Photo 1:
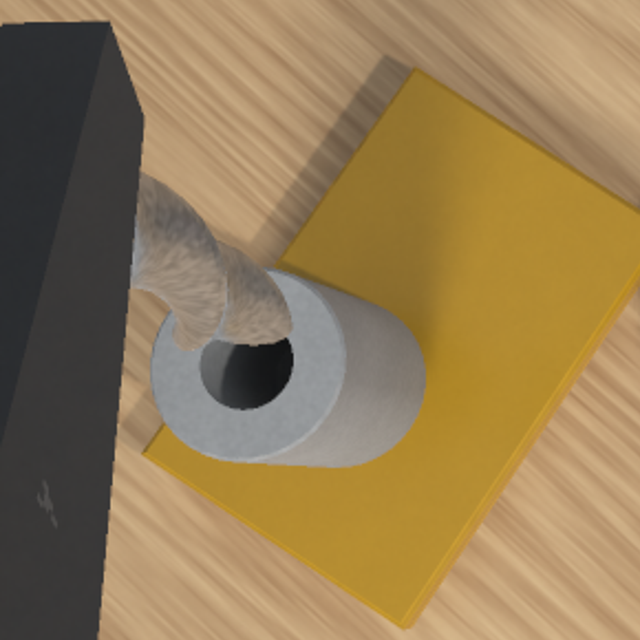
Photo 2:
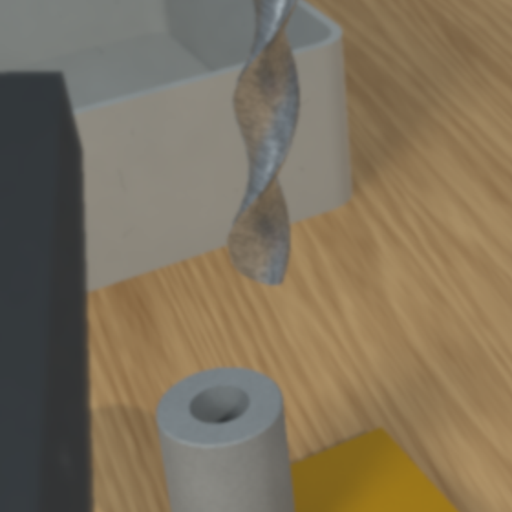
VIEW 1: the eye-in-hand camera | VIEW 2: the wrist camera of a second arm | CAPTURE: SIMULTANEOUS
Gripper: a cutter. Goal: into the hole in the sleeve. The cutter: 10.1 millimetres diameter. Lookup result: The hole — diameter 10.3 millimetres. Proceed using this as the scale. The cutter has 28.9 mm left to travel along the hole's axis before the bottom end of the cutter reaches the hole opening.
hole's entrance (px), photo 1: [246, 363]
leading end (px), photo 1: [239, 320]
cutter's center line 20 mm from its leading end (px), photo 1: [181, 278]
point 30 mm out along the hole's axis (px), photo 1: [133, 339]
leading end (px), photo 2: [257, 272]
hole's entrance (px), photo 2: [219, 404]
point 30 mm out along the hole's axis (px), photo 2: [200, 259]
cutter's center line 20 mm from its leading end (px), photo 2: [263, 164]
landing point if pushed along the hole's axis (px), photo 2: [272, 411]
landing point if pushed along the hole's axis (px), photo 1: [333, 345]
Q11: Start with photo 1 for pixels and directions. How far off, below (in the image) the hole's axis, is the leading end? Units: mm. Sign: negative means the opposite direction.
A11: -4
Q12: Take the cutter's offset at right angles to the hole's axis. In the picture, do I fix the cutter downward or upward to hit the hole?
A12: Fix it downward in the picture.
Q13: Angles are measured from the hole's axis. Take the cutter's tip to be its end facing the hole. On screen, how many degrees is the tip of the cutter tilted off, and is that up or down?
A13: 5.9°, down
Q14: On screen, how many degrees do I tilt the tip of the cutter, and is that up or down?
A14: 5.9°, up
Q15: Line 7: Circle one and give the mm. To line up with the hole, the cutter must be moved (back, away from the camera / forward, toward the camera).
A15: Back, away from the camera, 9 mm
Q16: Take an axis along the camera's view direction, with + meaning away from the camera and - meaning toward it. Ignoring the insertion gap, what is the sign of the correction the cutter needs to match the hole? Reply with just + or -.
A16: +
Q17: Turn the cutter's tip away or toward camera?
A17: toward
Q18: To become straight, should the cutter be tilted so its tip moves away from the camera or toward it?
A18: It should be tilted so its tip moves toward the camera.
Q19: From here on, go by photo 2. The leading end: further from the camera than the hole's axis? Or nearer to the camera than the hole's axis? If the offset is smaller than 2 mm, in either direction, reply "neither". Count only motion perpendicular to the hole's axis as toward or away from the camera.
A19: nearer
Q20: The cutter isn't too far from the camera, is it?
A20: No, it isn't.
